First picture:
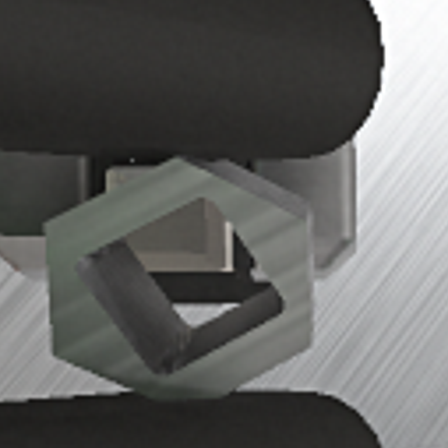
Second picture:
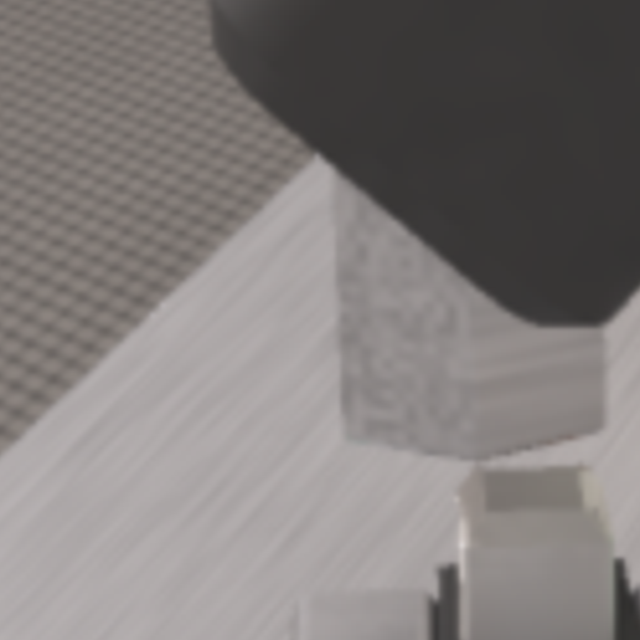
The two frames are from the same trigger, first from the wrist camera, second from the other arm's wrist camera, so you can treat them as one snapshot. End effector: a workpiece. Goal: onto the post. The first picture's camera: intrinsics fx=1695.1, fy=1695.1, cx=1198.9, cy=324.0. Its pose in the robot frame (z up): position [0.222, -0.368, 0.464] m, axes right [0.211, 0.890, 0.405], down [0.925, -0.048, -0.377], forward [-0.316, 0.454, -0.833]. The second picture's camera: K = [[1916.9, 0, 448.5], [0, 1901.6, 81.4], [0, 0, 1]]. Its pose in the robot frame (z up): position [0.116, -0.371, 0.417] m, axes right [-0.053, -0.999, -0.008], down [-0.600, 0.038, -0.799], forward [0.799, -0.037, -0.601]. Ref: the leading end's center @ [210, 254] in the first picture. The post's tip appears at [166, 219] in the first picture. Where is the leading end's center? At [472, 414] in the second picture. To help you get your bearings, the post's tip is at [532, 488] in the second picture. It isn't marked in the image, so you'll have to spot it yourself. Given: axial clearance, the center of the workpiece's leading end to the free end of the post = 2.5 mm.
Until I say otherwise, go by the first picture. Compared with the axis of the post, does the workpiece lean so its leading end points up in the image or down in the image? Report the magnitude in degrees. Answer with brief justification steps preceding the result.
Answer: Leading end at [210, 254]
20 mm back along its center line: [186, 282]
If it were straight, that would be at [185, 249]
The difference has a component of 32.7 px down in the image
At about 19.89 px/mm, that's 32.7 / 19.89 = 1.6 mm
Its back end leans asin(1.6 / 20) = 5° that way, so its leading end points up in the image
So: 5° up

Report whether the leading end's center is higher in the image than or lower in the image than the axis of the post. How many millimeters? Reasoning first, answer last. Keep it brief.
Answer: Leading end at [210, 254], post at [166, 219]
Gap along the axis ≈ 2.5 mm
Pushed straight on, it lands at [213, 254]
Its miss has a component of 35.2 px down in the image
Scale that way ≈ 16.21 px/mm
Offset = 35.2 / 16.21 = 2.2 mm
So: 2.2 mm lower

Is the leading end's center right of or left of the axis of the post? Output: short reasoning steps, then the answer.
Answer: Leading end at [210, 254], post at [166, 219]
Gap along the axis ≈ 2.5 mm
Pushed straight on, it lands at [213, 254]
Its miss has a component of 46.4 px right
Scale that way ≈ 18.81 px/mm
Offset = 46.4 / 18.81 = 2.5 mm
So: Right

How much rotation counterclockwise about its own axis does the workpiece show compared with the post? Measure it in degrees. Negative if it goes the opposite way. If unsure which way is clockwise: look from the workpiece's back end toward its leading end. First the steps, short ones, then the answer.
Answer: Across its leading end, its midline runs from [153, 175] to [265, 330]
Matched to the post, that would run from [208, 163] to [213, 344]
So it's rolled about 31° counterclockwise
So: +31
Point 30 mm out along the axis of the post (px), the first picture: [109, 199]
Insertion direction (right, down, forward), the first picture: [-0.46, -0.03, 0.89]
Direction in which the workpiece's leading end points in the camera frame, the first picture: [-0.45, -0.11, 0.88]
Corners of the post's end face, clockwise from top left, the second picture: [469, 464], [588, 460], [599, 513], [472, 517]
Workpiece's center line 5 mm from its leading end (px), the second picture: [468, 303]
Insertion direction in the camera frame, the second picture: [0.03, 0.97, 0.23]
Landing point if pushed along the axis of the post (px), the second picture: [473, 468]
